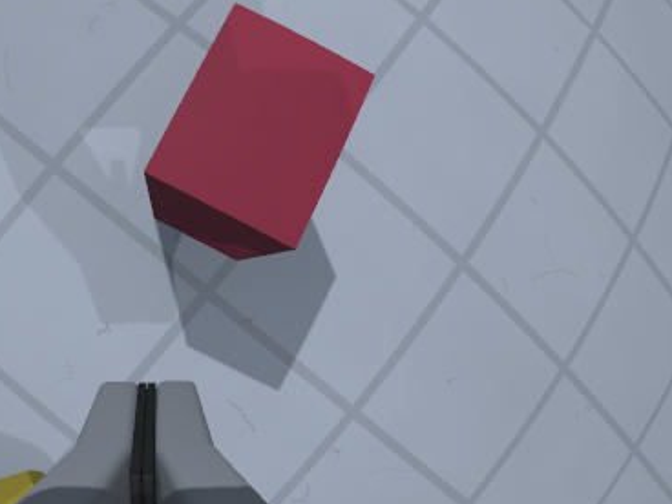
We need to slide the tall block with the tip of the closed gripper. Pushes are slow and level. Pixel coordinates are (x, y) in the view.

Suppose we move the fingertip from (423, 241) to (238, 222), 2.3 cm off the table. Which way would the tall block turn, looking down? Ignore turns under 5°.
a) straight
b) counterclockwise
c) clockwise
c
